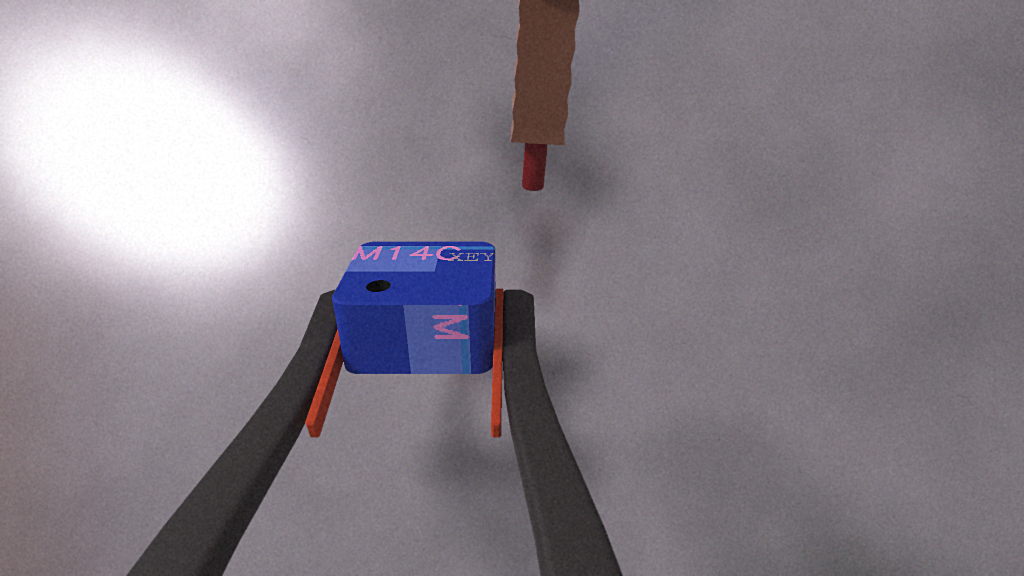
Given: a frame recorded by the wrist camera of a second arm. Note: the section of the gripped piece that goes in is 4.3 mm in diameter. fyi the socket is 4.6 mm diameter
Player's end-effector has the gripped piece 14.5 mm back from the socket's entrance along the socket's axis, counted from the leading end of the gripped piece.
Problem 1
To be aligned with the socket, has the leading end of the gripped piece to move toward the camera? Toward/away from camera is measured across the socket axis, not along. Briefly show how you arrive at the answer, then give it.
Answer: Tip at (532, 187), socket at (378, 285)
Gap along the axis ≈ 14.5 mm
Pushed straight in, it lands at (531, 253)
Its miss has a component of 25.0 px away from the camera
Scale that way ≈ 2.37 px/mm
Offset = 25.0 / 2.37 = 10.5 mm
Answer: yes
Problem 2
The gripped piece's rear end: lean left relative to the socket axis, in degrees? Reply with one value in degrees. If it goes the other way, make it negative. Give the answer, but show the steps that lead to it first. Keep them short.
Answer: Tip at (532, 187)
30 mm back along its center line: (546, 18)
If it were straight, that would be at (535, 18)
The difference has a component of 9.9 px right
At about 5.87 px/mm, that's 9.9 / 5.87 = 1.7 mm
Its rear end leans asin(1.7 / 30) = 3° that way, so its tip points left
Answer: -3
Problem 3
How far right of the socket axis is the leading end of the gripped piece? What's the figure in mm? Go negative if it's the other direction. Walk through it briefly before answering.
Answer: Tip at (532, 187), socket at (378, 285)
Gap along the axis ≈ 14.5 mm
Pushed straight in, it lands at (531, 253)
Its miss has a component of 154.1 px right
Scale that way ≈ 5.08 px/mm
Offset = 154.1 / 5.08 = 30.3 mm
Answer: 30.3
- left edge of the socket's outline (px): (366, 286)
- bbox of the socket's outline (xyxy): [366, 280, 390, 292]
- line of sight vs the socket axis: 61°
